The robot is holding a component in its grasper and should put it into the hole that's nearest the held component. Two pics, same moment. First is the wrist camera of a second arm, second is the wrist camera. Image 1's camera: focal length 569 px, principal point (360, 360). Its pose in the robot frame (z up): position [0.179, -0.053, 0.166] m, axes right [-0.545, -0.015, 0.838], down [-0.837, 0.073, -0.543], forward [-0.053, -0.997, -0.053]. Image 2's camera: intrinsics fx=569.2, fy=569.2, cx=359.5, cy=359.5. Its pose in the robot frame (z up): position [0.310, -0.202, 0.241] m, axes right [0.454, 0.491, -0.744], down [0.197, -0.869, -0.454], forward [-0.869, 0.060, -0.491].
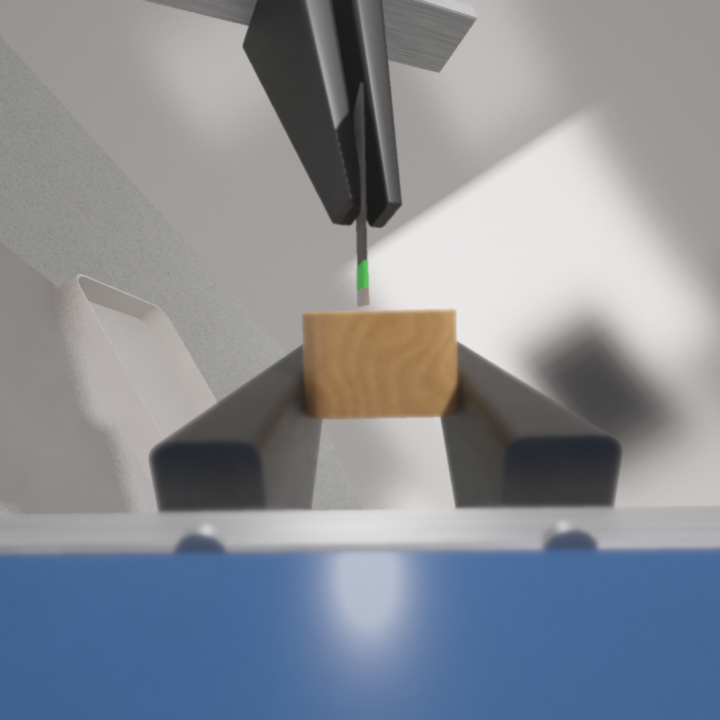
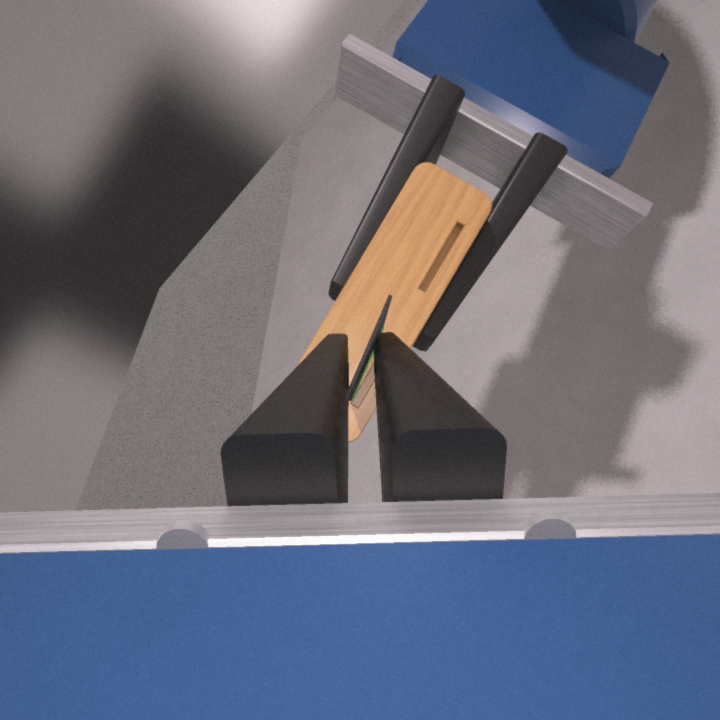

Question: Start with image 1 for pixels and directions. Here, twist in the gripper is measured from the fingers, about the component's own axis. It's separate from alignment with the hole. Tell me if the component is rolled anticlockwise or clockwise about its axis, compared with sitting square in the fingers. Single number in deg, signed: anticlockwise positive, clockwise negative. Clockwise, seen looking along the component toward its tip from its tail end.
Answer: -25.0
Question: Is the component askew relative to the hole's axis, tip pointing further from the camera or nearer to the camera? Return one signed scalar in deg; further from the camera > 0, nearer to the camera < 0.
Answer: 0.0
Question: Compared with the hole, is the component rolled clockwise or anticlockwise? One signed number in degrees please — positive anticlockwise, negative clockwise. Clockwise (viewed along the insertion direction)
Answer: 7.0
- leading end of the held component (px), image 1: (362, 305)
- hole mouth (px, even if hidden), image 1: (352, 314)
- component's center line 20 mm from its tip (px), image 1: (360, 223)
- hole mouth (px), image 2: (374, 370)
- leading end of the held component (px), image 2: (366, 364)
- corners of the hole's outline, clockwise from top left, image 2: (391, 334), (398, 338), (357, 407), (351, 403)
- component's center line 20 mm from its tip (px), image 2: (366, 359)
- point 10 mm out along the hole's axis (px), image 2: (375, 368)
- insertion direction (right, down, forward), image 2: [0.00, 0.07, 1.00]
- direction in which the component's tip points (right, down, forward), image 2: [0.00, 0.07, 1.00]
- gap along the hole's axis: 1.9 mm
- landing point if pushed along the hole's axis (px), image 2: (366, 365)
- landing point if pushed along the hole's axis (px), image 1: (363, 313)
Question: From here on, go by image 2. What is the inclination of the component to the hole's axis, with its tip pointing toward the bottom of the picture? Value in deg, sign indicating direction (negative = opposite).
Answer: 0.0
